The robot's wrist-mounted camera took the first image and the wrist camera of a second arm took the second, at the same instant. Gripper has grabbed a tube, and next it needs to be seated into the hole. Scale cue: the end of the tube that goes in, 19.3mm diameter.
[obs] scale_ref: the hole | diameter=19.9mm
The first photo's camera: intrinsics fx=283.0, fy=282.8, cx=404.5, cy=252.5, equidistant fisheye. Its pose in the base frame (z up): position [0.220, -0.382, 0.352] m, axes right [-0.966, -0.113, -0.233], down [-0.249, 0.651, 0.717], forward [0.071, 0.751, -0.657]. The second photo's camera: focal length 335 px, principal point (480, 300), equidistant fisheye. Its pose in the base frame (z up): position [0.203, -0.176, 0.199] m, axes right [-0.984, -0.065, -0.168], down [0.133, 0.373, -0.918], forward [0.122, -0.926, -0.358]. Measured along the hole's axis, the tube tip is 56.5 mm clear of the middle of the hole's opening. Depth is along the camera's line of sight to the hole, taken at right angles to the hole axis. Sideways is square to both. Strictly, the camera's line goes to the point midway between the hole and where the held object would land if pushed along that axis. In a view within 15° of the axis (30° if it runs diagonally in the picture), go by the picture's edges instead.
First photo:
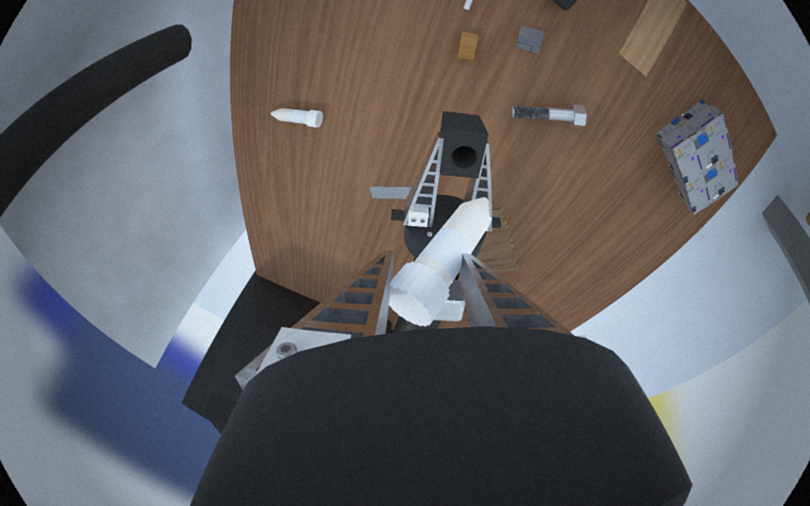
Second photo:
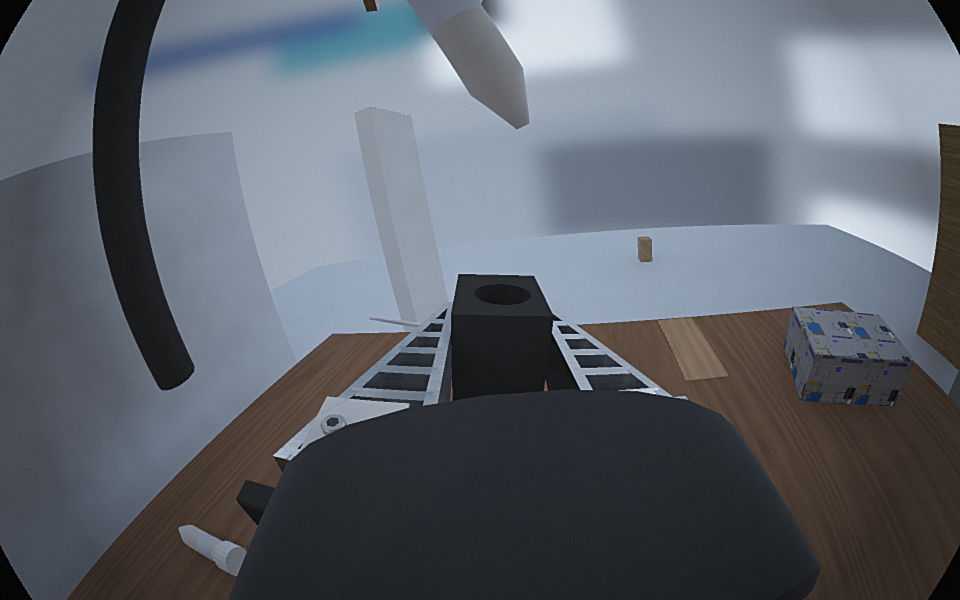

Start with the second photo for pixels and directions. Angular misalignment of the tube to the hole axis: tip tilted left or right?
right

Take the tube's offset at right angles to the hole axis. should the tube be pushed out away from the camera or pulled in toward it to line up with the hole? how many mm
pulled in toward the camera, 3.7 mm

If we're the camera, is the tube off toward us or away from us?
away from us

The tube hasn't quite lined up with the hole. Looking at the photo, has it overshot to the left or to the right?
It has overshot to the right.

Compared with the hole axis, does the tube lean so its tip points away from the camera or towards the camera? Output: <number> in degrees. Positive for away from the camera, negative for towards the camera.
+7

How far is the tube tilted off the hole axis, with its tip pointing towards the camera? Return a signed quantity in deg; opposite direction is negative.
-7
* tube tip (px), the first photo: (484, 200)
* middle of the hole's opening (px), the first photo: (464, 157)
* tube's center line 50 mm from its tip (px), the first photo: (445, 255)
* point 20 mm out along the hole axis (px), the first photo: (467, 171)
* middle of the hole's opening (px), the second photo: (502, 293)
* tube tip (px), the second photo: (523, 126)
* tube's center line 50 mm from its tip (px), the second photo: (446, 6)
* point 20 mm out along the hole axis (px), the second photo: (505, 236)
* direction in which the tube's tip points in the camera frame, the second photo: [0.50, 0.79, 0.37]
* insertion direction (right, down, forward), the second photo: [-0.02, 0.93, 0.37]
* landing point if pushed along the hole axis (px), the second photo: (515, 290)
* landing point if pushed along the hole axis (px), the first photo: (471, 154)

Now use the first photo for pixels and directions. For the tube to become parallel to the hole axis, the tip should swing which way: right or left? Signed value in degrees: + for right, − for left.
-29

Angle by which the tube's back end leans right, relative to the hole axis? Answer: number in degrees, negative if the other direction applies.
-29
